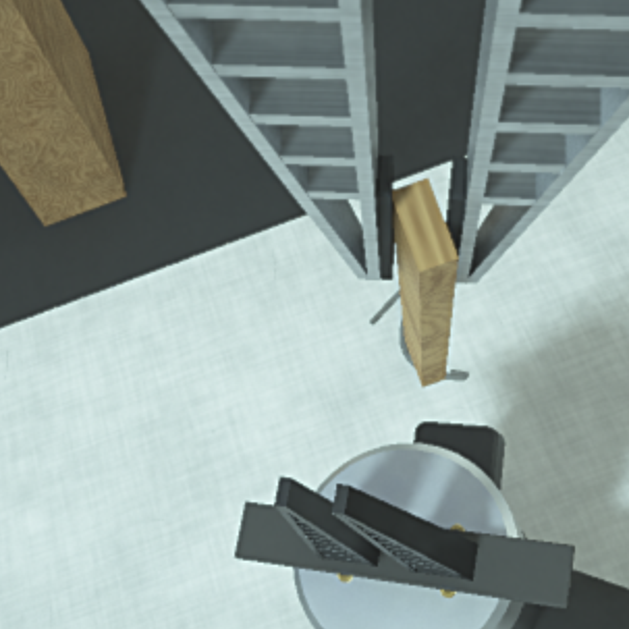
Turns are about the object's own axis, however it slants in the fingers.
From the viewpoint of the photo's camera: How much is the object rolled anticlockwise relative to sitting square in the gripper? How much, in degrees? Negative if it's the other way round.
22

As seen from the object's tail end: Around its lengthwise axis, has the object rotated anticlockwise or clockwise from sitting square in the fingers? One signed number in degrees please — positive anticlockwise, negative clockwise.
22

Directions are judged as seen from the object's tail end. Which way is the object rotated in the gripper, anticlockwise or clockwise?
anticlockwise
